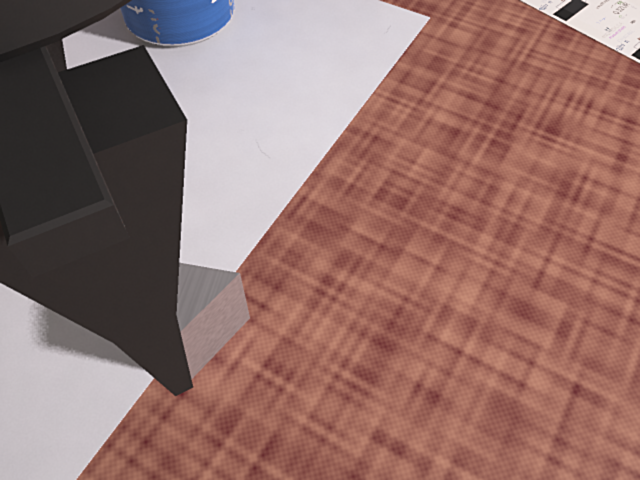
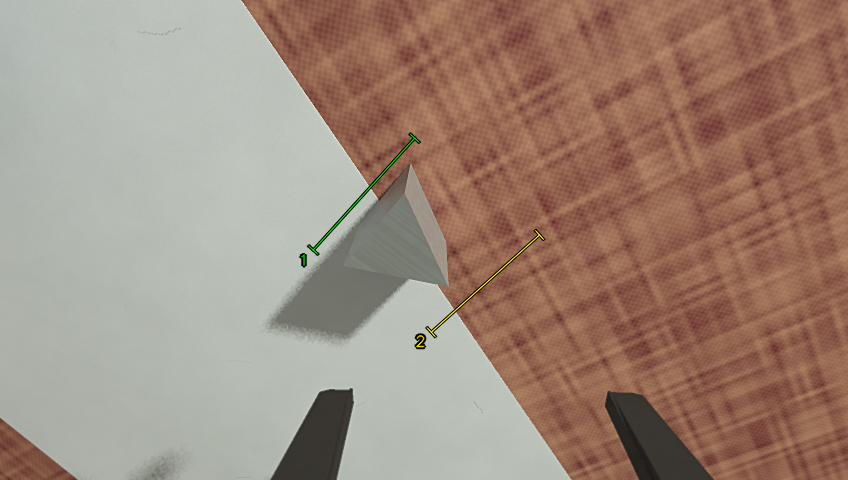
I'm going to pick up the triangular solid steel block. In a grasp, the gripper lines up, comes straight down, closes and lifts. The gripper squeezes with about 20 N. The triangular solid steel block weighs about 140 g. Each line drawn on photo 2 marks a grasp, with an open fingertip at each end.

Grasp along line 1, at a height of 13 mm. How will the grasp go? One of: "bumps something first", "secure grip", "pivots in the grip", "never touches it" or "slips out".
never touches it
